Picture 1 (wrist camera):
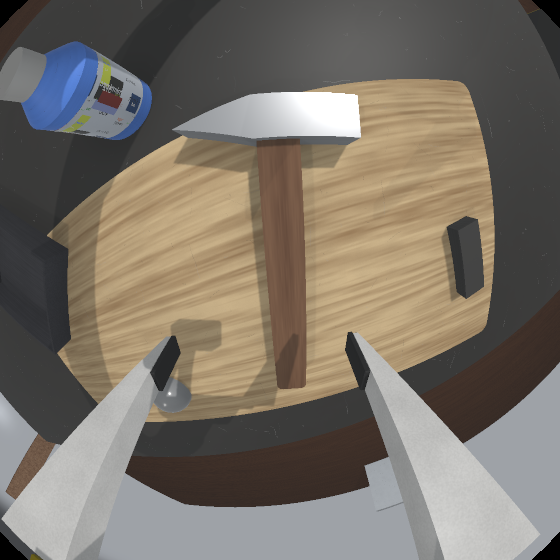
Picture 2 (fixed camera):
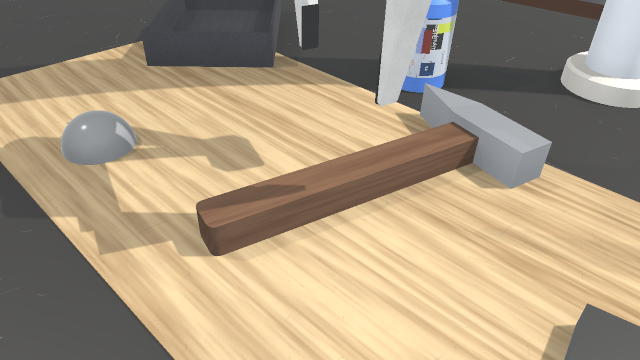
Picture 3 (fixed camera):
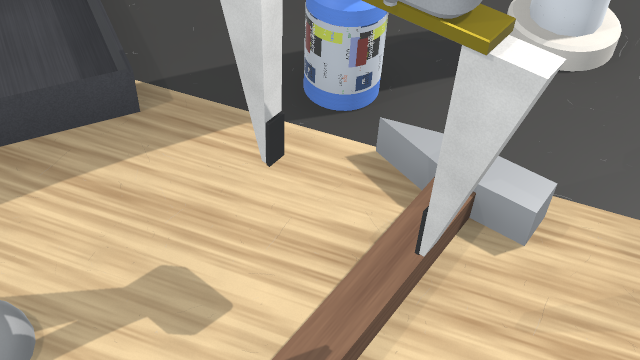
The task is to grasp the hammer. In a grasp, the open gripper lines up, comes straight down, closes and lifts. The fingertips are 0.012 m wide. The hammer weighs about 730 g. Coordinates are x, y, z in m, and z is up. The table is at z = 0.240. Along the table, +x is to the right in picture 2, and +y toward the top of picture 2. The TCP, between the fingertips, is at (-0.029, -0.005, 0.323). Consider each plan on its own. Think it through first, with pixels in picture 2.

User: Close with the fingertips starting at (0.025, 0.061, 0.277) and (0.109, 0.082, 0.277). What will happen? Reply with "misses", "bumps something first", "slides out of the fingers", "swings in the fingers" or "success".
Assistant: Open fingertips: (406, 94) and (504, 85)
Their height above the table: 0.037 m
Way in: clear.
Between the pads: nothing. They close 0.007 m short of it.
Answer: misses

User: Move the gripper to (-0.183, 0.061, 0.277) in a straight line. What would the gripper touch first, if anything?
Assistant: Path of the gripper's tip: (343, 72) to (140, 88)
Height above the table: 0.083 m to 0.037 m
Nothing is in the way.
Answer: Nothing
